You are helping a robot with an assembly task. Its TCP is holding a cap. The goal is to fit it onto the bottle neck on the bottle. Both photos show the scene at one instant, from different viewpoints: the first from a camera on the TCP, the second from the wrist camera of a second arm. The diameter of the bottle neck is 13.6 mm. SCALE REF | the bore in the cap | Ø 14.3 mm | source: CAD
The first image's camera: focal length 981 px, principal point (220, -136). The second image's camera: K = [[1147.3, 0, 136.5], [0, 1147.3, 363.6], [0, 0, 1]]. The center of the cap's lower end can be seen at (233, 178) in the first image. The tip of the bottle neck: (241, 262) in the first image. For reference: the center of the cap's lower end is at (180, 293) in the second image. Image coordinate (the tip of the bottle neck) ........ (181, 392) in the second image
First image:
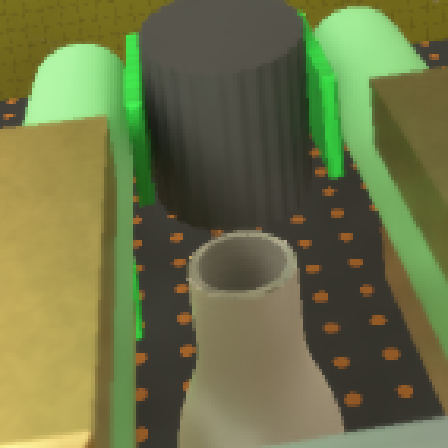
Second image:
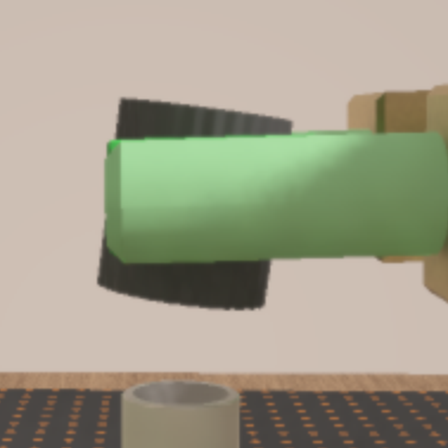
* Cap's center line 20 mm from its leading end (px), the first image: (220, 32)
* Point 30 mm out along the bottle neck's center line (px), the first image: (216, 36)
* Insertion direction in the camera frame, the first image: [0.10, 0.97, 0.22]
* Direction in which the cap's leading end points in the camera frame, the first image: [0.08, 0.94, 0.34]
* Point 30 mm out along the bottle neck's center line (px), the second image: (184, 126)
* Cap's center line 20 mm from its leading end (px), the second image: (205, 114)
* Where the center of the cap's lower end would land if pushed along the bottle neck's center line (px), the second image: (179, 392)
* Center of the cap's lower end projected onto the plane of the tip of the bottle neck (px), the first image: (243, 261)
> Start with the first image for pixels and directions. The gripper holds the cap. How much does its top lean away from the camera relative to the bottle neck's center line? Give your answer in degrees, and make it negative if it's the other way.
-7
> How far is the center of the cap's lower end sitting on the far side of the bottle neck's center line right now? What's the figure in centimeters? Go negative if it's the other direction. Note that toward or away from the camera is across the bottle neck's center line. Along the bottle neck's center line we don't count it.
0.02
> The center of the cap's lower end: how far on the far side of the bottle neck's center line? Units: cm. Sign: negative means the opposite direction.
0.02
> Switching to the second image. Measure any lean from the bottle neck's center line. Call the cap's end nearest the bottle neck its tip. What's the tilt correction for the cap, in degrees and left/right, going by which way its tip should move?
7° right
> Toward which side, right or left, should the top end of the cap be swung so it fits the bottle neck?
left
